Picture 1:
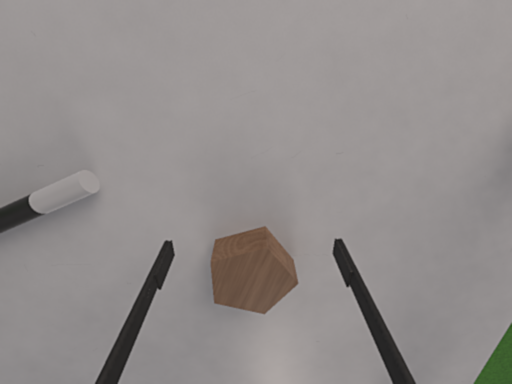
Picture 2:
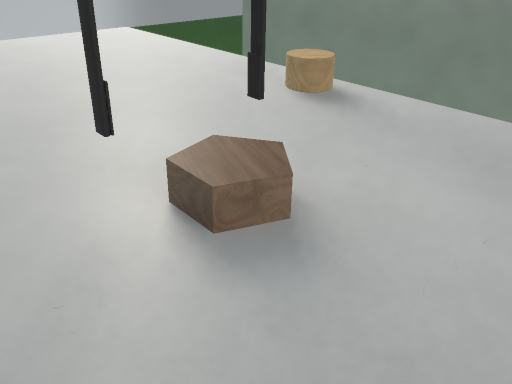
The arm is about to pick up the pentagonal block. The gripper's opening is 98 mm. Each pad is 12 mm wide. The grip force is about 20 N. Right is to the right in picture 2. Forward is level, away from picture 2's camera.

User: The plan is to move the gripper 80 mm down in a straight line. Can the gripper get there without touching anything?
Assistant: No.
